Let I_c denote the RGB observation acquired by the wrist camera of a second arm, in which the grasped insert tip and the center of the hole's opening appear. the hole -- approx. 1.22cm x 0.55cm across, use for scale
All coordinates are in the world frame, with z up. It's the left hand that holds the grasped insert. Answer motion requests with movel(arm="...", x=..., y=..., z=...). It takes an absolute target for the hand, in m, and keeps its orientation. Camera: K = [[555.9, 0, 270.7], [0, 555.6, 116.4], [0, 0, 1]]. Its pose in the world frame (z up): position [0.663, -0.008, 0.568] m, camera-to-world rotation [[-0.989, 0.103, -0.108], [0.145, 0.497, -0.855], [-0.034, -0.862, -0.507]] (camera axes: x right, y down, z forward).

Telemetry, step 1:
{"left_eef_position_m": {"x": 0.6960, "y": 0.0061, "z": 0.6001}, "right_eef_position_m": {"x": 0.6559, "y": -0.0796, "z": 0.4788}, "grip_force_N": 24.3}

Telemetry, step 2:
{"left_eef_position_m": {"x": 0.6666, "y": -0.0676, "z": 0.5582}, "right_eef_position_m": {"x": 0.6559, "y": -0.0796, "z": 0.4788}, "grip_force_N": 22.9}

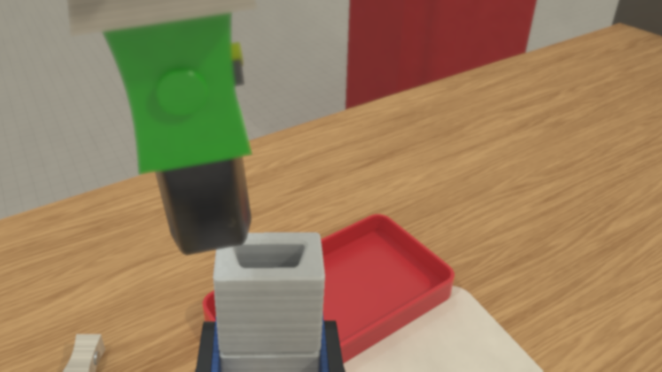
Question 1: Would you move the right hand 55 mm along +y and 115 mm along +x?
movel(arm="right", x=0.7709, y=-0.0246, z=0.4788)
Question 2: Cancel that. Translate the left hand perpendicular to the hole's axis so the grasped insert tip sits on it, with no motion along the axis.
movel(arm="left", x=0.6577, y=-0.0750, z=0.5580)
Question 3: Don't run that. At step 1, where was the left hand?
{"x": 0.6960, "y": 0.0061, "z": 0.6001}
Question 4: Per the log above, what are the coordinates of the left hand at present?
{"x": 0.6666, "y": -0.0676, "z": 0.5582}
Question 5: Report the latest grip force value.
22.9 N
